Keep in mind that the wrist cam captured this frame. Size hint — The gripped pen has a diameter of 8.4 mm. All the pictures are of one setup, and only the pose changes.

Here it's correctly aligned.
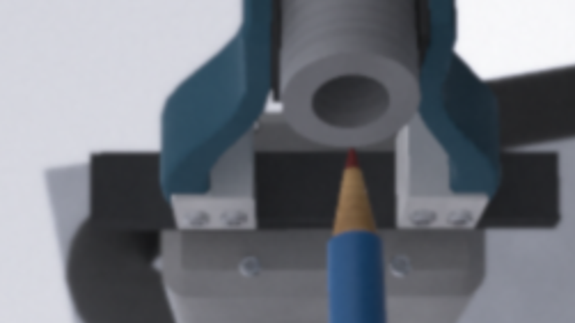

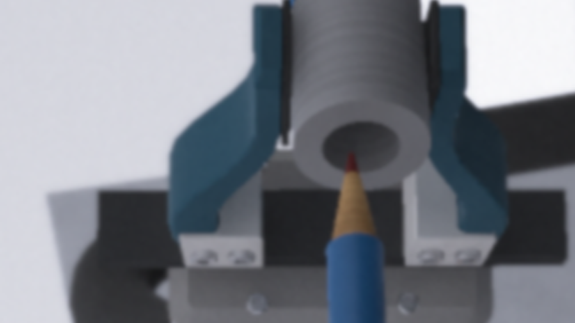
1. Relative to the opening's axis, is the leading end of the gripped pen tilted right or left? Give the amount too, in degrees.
0 deg

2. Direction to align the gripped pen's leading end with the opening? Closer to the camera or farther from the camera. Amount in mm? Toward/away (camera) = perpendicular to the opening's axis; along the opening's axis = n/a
1.0 mm farther

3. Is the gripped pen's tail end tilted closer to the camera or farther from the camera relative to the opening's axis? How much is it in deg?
0 deg

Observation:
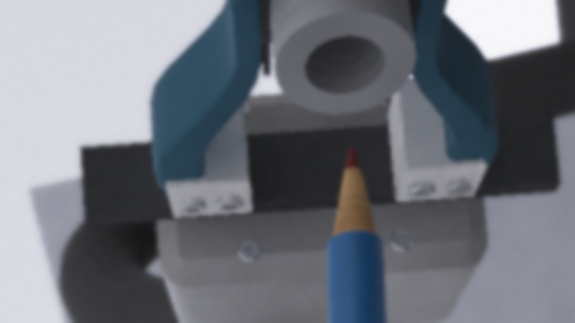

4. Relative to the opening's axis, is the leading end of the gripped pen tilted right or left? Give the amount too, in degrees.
4 deg right

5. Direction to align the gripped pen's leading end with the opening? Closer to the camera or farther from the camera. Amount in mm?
4.6 mm closer

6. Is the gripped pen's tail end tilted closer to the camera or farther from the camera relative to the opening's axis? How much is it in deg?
0 deg

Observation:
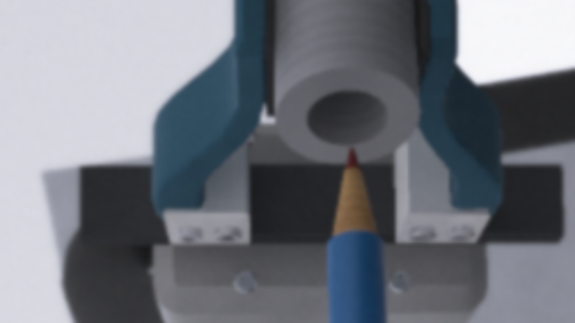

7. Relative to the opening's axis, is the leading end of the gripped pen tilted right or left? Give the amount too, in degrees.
0 deg

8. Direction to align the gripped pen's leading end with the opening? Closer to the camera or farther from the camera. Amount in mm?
5.1 mm closer

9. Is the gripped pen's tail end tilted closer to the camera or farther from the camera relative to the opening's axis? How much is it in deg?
0 deg
